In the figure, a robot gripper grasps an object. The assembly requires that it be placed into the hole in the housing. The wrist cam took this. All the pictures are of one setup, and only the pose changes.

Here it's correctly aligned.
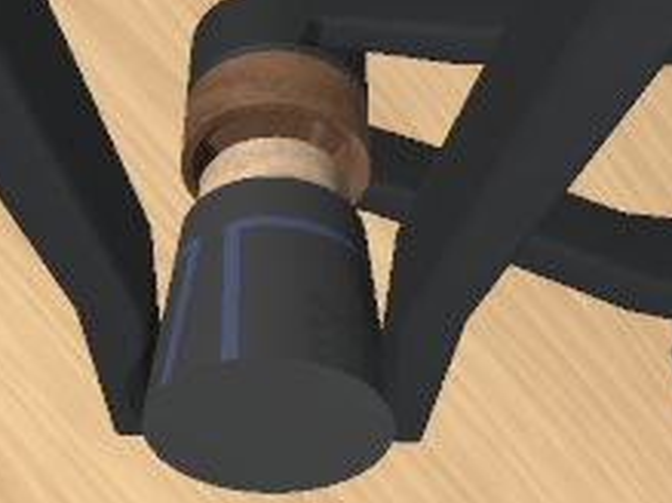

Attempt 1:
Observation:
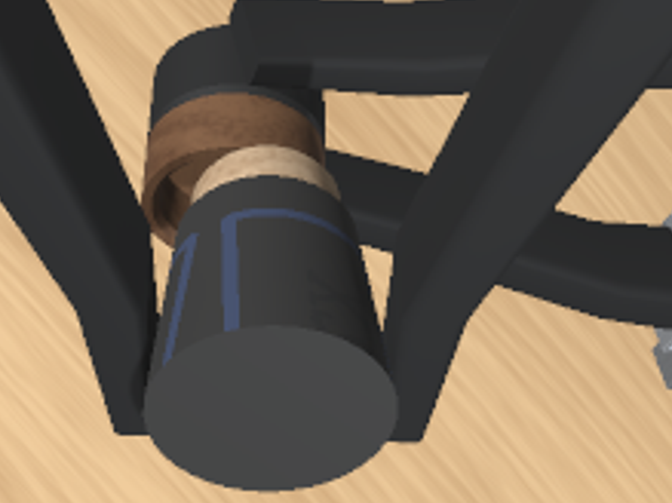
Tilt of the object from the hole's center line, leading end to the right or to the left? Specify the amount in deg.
left, 1.8°

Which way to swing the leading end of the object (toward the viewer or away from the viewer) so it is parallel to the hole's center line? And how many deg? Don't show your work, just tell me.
toward, 9.3°

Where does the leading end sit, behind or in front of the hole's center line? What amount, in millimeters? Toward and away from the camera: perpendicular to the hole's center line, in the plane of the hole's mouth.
in front, 4 mm

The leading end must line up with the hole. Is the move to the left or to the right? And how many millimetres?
left, 4 mm
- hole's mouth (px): (232, 208)
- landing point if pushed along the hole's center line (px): (266, 190)

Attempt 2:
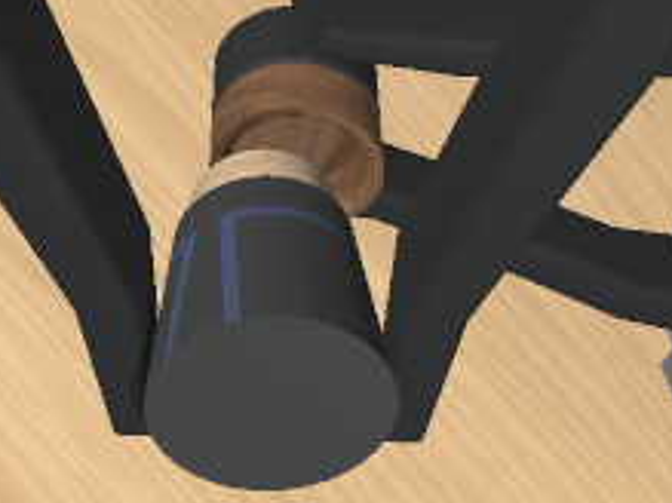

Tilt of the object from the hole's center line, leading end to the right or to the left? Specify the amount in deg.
left, 2.1°

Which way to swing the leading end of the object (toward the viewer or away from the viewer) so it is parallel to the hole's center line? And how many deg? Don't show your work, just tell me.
toward, 6.7°

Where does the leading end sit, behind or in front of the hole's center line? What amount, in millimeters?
in front, 5 mm

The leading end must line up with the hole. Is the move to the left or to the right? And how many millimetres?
right, 4 mm
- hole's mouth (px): (296, 172)
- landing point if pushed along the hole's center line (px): (262, 144)

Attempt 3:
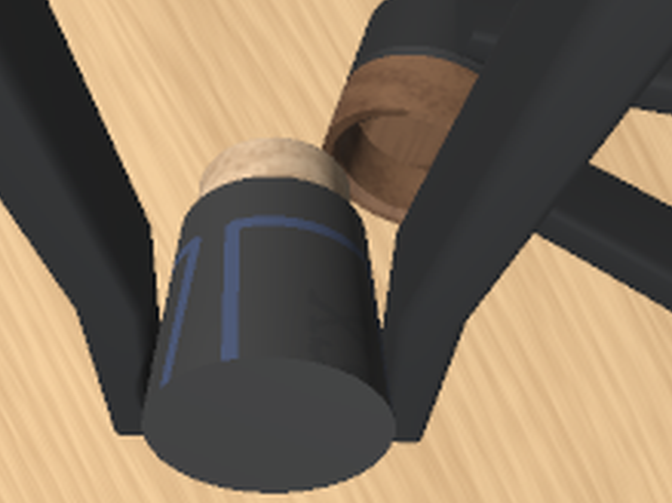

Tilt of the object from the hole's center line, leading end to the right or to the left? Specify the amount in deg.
left, 14.2°

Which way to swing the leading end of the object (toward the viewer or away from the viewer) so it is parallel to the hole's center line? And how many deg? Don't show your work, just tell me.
toward, 8.0°

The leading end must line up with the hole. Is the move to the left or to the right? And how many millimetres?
right, 15 mm
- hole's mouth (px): (412, 172)
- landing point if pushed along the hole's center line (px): (293, 138)

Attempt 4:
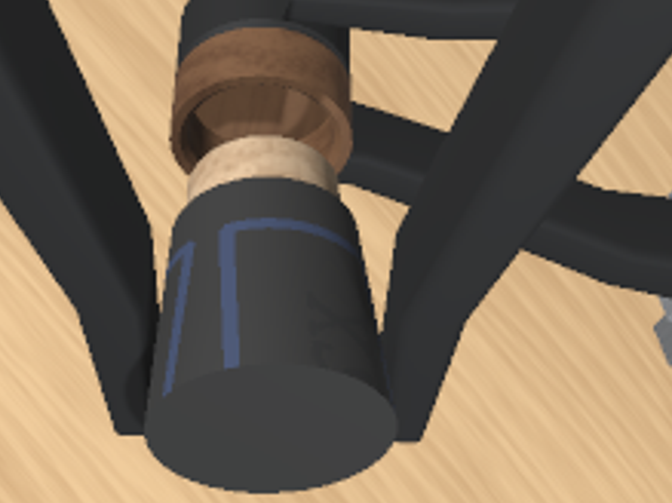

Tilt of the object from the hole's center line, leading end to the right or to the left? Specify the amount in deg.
left, 2.8°

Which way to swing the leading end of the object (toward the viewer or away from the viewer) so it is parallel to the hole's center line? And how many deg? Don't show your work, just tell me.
away, 1.6°

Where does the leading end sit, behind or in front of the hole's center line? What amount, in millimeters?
in front, 3 mm

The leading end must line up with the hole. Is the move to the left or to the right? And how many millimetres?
0 mm
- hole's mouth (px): (260, 141)
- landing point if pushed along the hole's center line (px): (265, 124)

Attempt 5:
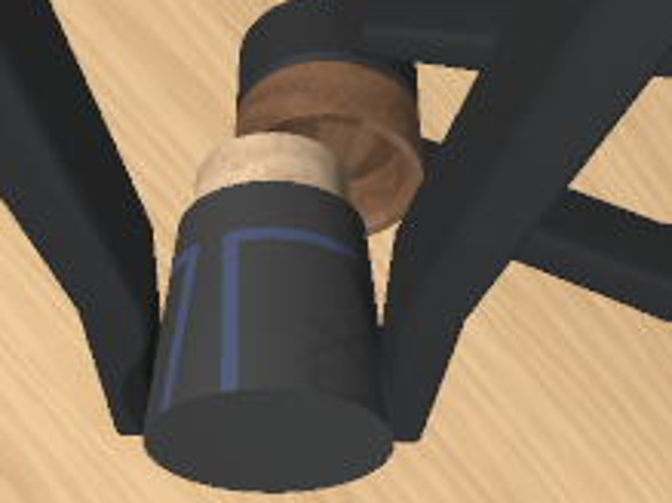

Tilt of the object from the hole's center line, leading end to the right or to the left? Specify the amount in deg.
left, 0.3°

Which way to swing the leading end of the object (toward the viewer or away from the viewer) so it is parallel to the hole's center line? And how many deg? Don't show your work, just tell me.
away, 7.6°

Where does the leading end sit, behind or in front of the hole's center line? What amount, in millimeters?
in front, 3 mm

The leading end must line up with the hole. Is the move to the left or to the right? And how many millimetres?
right, 6 mm
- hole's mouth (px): (328, 181)
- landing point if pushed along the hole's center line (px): (273, 162)

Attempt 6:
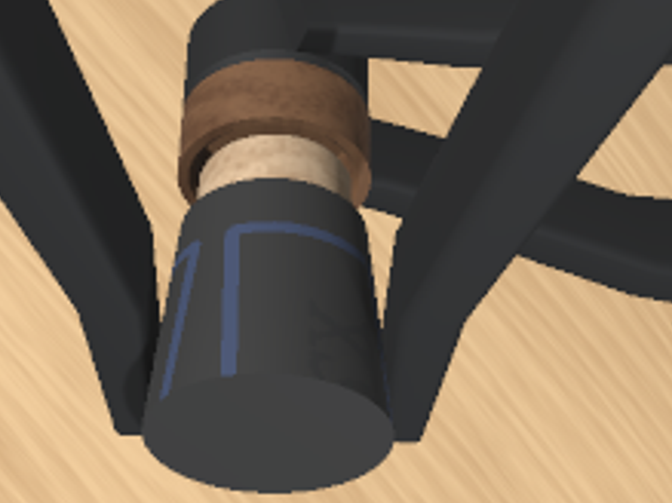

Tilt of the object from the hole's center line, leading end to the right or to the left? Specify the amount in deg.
right, 0.1°

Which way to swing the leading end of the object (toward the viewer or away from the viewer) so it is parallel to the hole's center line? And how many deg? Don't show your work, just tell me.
0.0°

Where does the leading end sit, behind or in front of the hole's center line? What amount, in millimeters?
0 mm

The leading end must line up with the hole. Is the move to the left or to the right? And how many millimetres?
0 mm
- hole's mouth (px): (273, 180)
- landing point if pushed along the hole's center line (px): (275, 180)

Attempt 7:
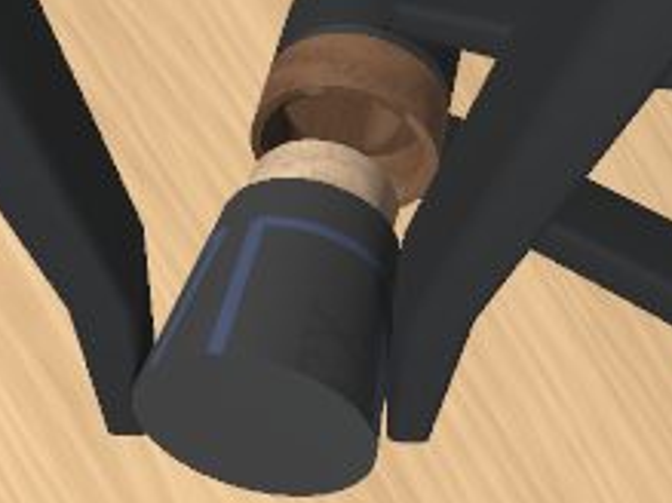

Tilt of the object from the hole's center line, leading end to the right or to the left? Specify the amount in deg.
right, 1.9°

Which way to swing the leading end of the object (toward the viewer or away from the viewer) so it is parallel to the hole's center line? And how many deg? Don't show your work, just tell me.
toward, 1.3°

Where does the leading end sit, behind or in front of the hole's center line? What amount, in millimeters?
behind, 2 mm

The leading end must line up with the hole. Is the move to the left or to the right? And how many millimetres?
right, 1 mm
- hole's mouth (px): (343, 153)
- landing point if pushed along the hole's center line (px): (333, 161)
